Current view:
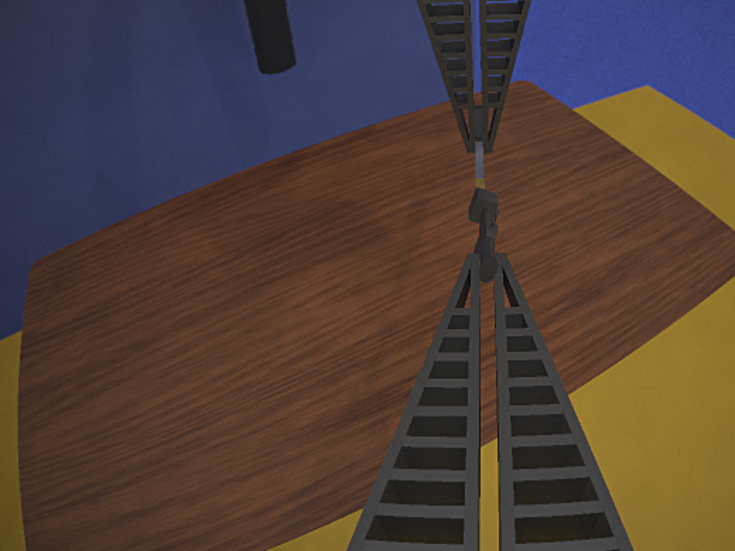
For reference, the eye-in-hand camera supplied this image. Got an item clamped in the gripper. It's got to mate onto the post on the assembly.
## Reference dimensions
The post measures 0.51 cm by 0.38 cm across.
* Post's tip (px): x=480, y=183
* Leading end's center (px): x=482, y=201
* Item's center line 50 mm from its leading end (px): x=487, y=256
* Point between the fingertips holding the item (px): x=486, y=260
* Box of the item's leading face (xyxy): [468, 186, 497, 215]
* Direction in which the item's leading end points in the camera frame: [0.00, -0.40, 0.92]
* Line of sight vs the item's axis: 21°
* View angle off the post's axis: 28°
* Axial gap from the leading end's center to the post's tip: 14.8 mm
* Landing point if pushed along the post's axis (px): x=482, y=184
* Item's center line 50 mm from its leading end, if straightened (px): x=484, y=277
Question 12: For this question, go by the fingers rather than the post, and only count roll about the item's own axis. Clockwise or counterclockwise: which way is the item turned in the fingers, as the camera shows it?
clockwise
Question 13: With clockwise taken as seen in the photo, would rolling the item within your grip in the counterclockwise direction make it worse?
No
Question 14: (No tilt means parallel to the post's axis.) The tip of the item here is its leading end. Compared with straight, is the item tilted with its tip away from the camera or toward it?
It's tilted with its tip away from the camera.
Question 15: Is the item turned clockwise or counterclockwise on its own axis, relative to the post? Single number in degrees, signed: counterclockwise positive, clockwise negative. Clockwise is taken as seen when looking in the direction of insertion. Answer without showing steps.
-22
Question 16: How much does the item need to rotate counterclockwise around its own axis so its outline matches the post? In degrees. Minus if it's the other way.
+22
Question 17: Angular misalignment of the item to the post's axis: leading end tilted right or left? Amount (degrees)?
Left, 1°
